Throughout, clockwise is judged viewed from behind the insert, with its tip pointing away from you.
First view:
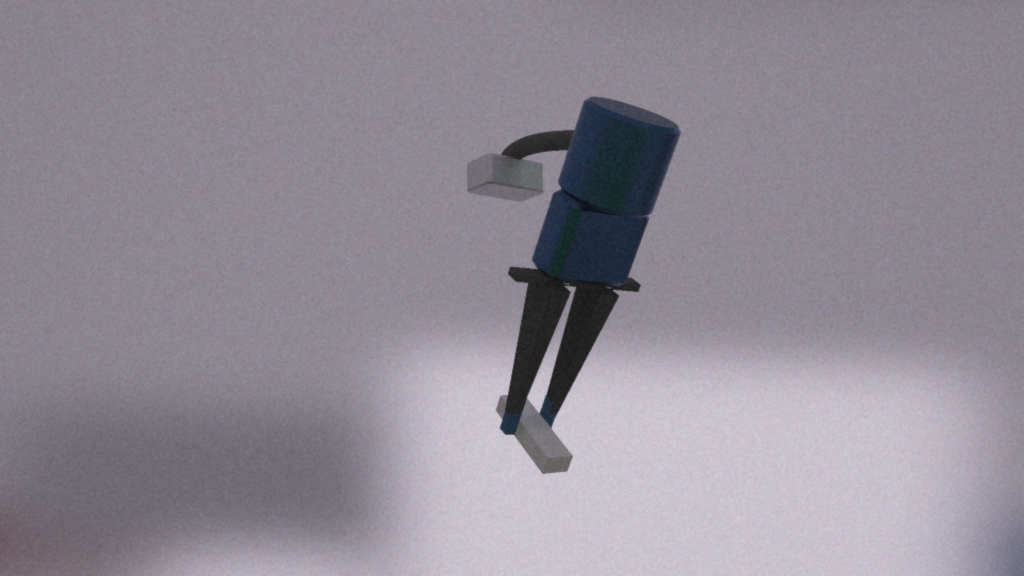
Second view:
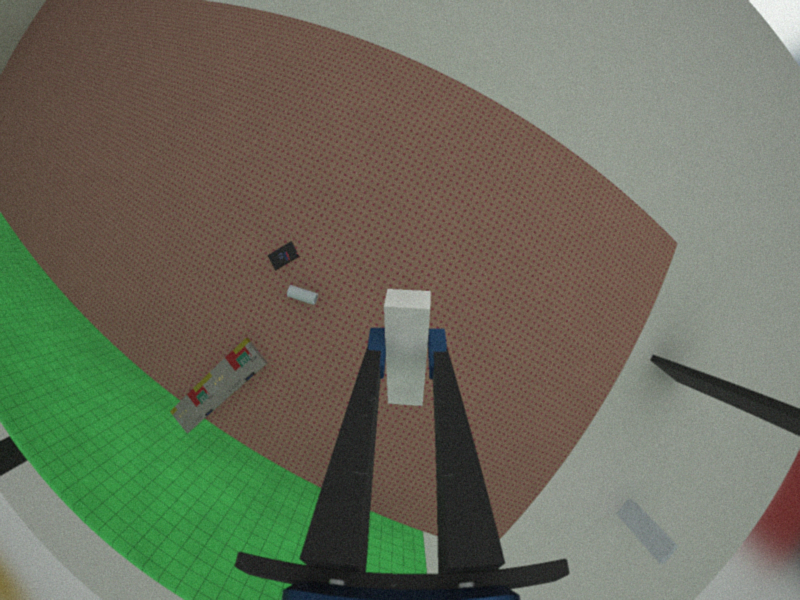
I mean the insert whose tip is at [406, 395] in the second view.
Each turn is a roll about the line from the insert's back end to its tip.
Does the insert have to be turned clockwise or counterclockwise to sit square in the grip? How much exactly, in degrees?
Counterclockwise, 4°
